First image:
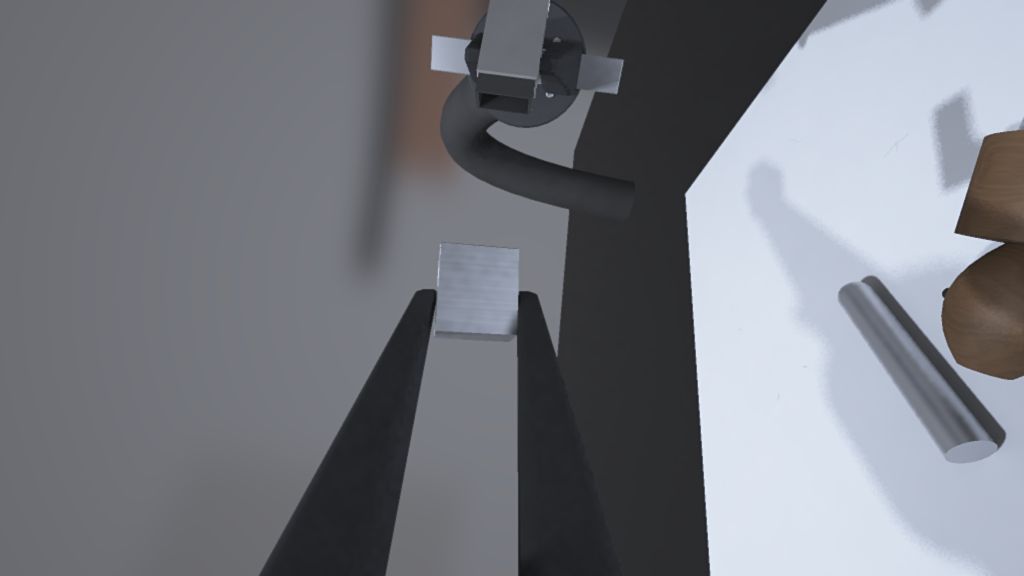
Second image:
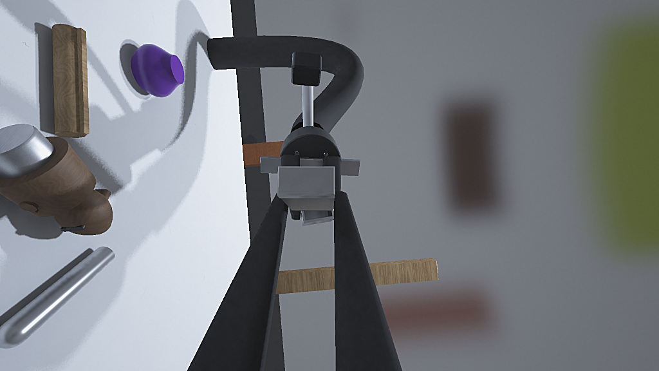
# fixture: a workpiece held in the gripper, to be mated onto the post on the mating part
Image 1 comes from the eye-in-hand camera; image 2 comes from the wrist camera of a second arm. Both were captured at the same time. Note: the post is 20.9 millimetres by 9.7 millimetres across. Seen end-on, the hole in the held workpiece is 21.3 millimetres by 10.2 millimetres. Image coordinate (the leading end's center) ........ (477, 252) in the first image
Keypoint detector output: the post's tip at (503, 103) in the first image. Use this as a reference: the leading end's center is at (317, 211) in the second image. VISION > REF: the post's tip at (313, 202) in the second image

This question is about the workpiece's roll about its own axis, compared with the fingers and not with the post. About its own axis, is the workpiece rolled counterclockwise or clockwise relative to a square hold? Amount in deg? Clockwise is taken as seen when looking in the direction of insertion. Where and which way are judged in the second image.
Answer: Clockwise, 10.1 degrees

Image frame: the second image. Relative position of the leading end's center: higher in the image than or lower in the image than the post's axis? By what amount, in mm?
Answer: Higher, 2.2 mm

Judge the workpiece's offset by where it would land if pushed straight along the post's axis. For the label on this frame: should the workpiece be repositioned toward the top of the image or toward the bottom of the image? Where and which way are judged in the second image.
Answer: Bottom

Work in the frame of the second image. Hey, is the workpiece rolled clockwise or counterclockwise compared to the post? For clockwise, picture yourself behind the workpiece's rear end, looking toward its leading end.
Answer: Clockwise

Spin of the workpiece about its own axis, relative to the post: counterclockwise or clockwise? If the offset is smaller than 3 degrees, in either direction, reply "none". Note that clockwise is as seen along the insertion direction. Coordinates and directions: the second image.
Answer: Clockwise

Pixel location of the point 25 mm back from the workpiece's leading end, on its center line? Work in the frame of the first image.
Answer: (474, 326)

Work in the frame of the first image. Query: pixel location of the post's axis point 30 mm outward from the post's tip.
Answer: (491, 174)

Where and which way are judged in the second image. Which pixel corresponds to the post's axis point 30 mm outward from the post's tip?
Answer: (316, 209)

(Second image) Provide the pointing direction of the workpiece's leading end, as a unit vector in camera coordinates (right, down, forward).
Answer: [0.12, -0.21, -0.97]

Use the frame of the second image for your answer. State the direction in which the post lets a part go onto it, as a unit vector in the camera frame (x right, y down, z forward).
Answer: [0.00, -0.22, -0.98]

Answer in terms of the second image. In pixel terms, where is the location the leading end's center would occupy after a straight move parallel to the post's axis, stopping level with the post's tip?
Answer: (313, 198)

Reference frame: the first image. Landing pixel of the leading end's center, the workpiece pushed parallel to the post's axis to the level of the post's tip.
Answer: (503, 99)
